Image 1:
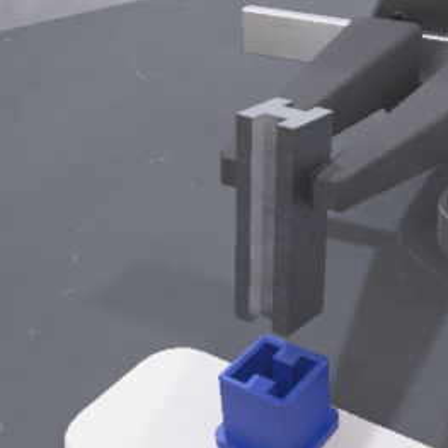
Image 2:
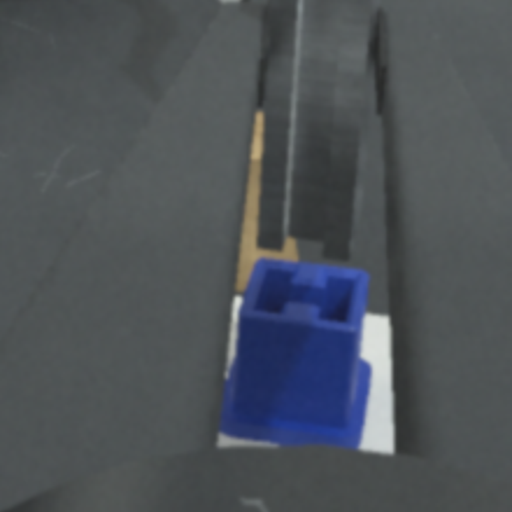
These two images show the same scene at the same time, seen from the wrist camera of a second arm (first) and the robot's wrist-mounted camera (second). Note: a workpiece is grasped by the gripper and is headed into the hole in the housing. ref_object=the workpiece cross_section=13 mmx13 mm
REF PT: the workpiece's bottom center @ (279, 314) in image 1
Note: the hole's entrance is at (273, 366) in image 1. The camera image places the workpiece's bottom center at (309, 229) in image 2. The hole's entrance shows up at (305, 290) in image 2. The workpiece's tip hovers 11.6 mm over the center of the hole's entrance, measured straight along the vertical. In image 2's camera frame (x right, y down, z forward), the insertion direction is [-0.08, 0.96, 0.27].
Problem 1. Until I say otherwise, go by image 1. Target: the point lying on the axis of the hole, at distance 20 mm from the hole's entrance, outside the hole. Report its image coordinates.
(268, 289)
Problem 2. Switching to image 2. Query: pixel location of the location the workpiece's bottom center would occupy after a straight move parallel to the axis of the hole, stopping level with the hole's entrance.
(303, 302)
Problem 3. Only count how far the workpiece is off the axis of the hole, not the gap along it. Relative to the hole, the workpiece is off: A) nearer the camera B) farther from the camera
A
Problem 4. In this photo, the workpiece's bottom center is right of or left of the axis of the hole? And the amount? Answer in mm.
Left, 0.1 mm
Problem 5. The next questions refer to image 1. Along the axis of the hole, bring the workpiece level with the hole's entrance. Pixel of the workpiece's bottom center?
(282, 357)
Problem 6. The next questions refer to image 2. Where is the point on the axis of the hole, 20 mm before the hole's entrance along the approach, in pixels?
(316, 165)
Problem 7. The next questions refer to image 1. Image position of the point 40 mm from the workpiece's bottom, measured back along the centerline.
(284, 131)
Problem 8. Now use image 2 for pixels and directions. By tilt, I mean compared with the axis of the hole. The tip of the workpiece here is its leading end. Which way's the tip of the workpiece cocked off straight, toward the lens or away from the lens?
Away
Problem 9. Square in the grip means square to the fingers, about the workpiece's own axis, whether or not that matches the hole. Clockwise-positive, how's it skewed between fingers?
+8.0°
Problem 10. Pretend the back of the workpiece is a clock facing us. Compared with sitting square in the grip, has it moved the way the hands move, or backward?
It has moved the way the hands move, 8.0°.
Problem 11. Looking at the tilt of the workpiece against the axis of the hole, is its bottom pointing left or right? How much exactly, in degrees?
Right, 0.6 degrees
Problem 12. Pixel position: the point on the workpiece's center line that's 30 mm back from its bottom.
(323, 39)
